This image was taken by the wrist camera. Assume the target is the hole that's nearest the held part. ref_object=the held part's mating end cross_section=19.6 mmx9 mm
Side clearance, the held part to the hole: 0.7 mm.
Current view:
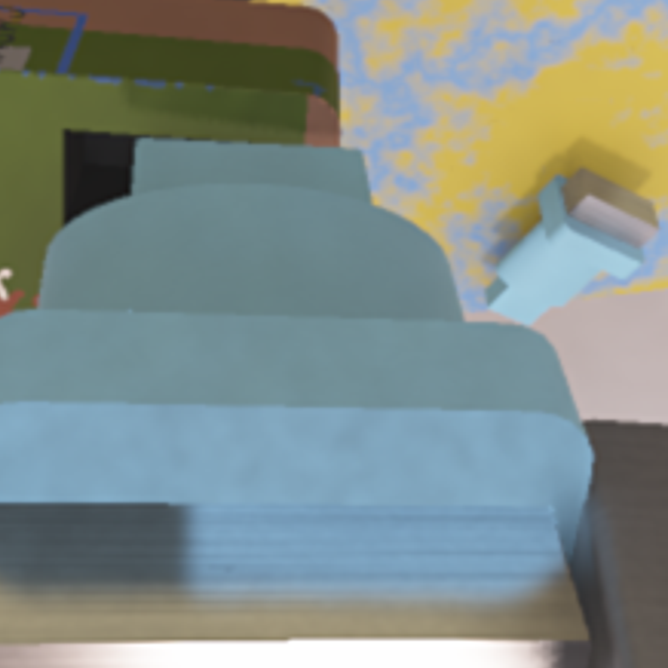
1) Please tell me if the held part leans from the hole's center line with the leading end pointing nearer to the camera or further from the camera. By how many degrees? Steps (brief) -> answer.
If it were straight, the held part would be seen about 26° from end-on
It's seen about 28° from end-on
Its tail end leans 28 - 26 = 2° further from the camera, so its leading end points nearer to the camera
So: nearer, 2°
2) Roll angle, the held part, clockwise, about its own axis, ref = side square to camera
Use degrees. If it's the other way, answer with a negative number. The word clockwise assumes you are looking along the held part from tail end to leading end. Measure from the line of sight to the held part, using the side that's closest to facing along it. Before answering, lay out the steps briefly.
Across its leading end, its midline runs from (140, 181) to (351, 190)
Square to the camera, that would run from (141, 191) to (352, 181)
So it's rolled about 6° clockwise
So: 6
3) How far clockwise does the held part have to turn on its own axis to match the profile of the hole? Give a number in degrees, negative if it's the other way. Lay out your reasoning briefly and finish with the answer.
Across its leading end, its midline runs from (140, 181) to (351, 190)
Matched to the hole, that would run from (140, 181) to (351, 190)
So it's rolled about 0°
So: 0
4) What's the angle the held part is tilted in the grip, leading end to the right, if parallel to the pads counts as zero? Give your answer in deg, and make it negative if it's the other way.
-5
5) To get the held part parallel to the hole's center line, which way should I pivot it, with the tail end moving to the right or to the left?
left
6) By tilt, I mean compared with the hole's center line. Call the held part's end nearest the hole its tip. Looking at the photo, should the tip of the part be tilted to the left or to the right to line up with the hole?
To the right.
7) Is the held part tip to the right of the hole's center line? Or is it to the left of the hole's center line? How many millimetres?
right, 6.3 mm
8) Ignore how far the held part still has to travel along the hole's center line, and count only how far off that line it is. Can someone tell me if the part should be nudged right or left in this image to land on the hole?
It should be nudged left.
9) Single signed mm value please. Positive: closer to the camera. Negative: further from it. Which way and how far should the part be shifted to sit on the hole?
-4.8
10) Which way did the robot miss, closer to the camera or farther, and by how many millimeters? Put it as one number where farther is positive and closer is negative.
-4.8 mm
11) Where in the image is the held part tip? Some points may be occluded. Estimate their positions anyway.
(247, 186)
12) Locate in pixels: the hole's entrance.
(177, 188)
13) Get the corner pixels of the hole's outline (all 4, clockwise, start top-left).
(63, 128), (293, 146), (285, 244), (63, 228)
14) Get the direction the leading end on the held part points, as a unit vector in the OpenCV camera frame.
[-0.13, -0.49, 0.86]
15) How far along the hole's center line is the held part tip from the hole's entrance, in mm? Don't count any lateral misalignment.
7.4 mm
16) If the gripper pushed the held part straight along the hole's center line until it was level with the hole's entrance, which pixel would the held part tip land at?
(250, 151)
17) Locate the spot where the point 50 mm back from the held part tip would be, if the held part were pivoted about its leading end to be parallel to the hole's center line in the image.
(214, 546)
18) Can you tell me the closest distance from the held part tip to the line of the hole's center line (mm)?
7.9 mm
